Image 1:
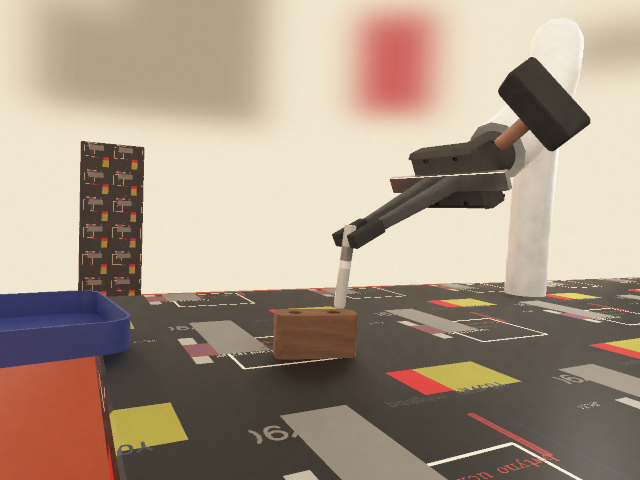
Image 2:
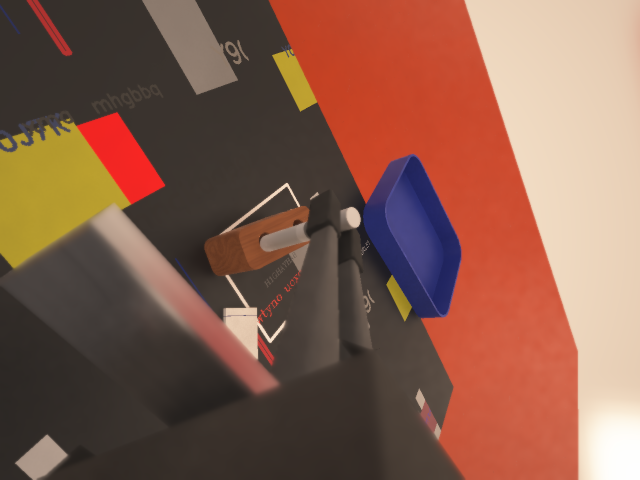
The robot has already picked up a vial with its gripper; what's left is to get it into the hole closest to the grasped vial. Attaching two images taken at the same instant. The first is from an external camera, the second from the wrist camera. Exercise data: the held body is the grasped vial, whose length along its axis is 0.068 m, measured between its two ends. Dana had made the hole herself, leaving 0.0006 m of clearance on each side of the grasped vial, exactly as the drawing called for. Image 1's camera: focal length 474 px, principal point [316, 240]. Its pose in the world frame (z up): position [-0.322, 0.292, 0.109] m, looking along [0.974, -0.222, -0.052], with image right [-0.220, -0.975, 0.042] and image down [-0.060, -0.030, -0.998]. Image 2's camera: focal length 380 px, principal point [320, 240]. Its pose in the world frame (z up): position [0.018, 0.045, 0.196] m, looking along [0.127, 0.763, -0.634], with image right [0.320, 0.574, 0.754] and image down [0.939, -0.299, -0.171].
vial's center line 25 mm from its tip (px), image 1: [343, 278]
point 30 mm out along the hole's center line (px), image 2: [304, 232]
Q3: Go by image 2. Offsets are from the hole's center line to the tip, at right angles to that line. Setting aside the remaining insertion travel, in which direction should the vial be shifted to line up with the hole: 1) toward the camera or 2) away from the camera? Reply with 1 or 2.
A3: 2
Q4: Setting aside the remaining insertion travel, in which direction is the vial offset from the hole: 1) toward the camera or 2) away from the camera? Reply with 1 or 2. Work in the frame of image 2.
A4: 1
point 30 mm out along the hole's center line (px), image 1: [334, 274]
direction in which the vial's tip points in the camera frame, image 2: [-0.69, 0.19, 0.70]
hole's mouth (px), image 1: [333, 312]
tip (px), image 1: [338, 309]
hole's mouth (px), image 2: [266, 241]
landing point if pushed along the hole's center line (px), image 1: [338, 311]
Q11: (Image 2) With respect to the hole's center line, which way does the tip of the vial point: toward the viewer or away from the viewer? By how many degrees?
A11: 5° away
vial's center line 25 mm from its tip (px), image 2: [291, 236]
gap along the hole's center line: 1.7 mm
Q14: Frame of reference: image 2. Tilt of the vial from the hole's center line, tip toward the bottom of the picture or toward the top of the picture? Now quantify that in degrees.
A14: 2° down
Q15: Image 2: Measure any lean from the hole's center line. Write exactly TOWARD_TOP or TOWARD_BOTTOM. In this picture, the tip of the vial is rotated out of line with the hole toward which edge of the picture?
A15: TOWARD_BOTTOM
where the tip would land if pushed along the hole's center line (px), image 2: [261, 245]
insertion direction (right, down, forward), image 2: [-0.75, 0.17, 0.63]
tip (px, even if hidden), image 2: [263, 244]
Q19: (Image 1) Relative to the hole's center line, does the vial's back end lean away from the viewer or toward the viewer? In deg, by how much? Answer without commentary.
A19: 1° toward
